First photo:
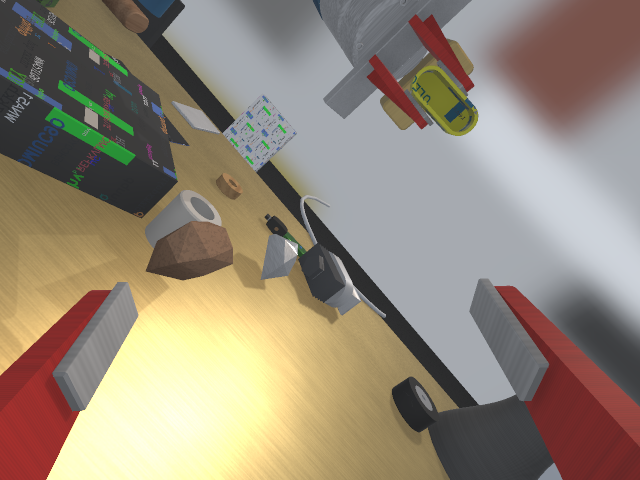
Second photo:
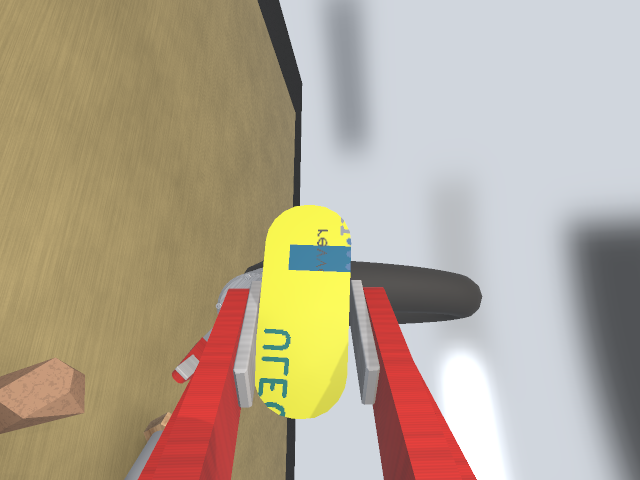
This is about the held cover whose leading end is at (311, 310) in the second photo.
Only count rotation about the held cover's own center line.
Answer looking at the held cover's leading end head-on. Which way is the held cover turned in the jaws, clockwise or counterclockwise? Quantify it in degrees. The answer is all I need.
counterclockwise, 3.9 degrees

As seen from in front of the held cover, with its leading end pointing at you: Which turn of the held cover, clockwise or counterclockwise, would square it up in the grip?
clockwise

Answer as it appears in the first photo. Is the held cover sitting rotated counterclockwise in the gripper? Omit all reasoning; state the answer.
yes

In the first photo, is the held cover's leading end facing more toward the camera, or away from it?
toward

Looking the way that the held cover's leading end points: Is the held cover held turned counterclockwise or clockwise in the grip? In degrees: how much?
clockwise, 3.9 degrees

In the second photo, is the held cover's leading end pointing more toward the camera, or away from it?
away
